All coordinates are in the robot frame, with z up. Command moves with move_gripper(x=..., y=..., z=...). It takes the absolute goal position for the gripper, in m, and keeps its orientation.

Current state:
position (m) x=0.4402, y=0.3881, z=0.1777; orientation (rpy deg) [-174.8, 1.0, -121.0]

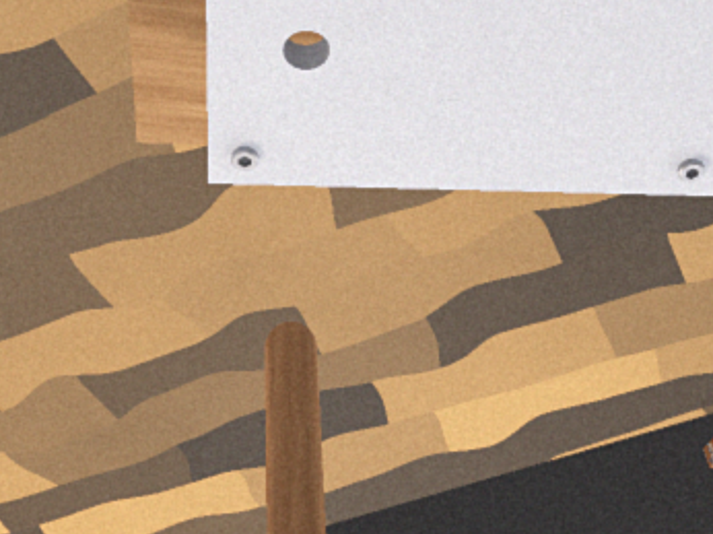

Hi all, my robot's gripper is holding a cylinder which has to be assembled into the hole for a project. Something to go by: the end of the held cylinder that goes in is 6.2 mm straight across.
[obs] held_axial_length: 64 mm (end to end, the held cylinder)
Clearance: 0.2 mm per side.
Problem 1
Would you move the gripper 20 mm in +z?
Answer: move_gripper(x=0.4402, y=0.3881, z=0.1977)

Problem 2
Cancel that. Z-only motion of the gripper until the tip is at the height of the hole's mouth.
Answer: move_gripper(x=0.4402, y=0.3881, z=0.1362)
